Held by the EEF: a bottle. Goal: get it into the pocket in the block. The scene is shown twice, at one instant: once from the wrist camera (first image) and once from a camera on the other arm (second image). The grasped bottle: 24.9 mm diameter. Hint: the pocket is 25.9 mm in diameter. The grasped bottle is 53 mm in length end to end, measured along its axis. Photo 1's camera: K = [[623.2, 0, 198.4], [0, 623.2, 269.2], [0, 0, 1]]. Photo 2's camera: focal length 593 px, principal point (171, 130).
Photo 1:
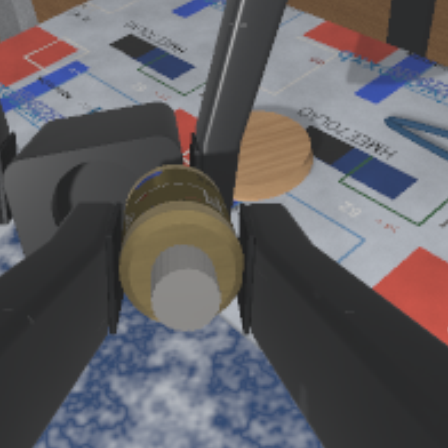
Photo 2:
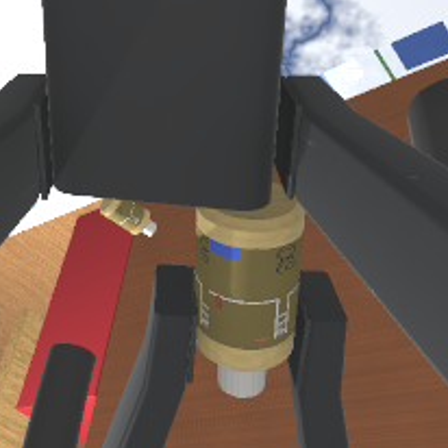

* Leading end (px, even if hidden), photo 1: (174, 210)
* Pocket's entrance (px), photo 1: (101, 209)
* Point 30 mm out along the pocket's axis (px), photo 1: (90, 251)
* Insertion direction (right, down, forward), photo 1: [-0.06, -0.40, 0.92]
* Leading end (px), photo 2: (250, 197)
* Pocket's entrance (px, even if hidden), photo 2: (168, 170)
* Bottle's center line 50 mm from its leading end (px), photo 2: (241, 371)
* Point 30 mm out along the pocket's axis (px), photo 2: (167, 282)
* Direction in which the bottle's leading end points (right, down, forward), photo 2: [0.00, -0.94, -0.34]
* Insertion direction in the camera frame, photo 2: [0.01, -0.94, -0.35]
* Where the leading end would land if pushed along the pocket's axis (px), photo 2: (252, 174)
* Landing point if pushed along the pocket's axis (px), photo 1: (174, 203)
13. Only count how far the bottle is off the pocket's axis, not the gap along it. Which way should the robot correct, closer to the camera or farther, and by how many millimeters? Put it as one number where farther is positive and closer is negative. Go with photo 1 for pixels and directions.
+3 mm
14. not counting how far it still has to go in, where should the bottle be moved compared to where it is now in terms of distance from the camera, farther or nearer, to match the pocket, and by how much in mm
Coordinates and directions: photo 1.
farther, 3 mm
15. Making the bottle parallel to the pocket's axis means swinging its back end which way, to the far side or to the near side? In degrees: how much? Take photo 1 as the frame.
0 degrees
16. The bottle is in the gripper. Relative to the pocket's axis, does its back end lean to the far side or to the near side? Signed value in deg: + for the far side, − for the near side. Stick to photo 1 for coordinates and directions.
0
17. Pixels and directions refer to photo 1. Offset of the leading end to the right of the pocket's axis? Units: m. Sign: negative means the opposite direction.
0.019
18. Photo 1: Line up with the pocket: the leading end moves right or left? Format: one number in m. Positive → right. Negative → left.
-0.019
